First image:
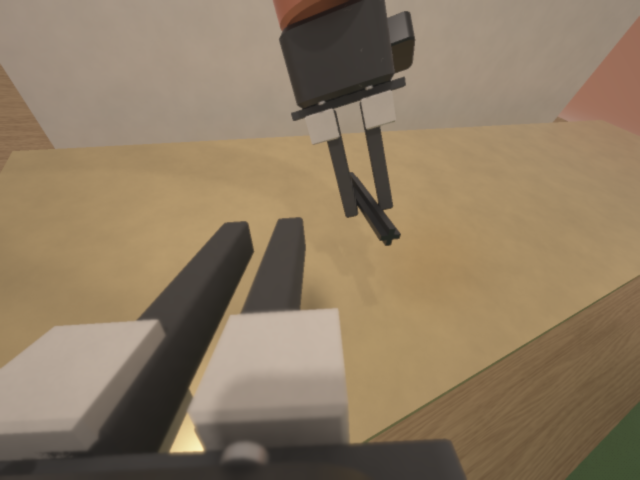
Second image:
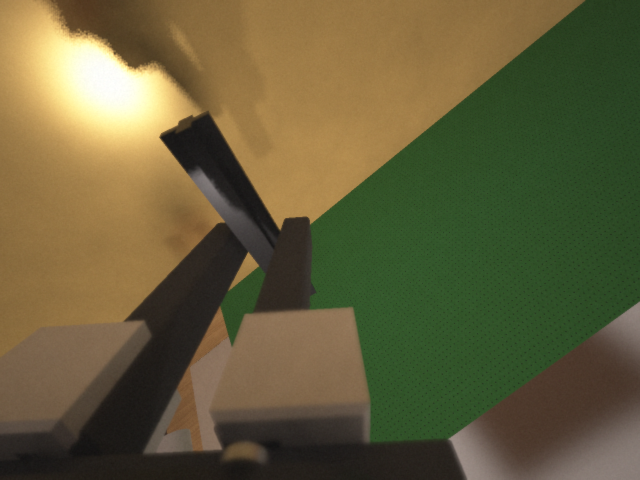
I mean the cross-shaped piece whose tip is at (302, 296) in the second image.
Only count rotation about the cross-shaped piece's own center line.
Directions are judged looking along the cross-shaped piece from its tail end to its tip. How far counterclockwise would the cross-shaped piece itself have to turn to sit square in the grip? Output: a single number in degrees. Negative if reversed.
-20
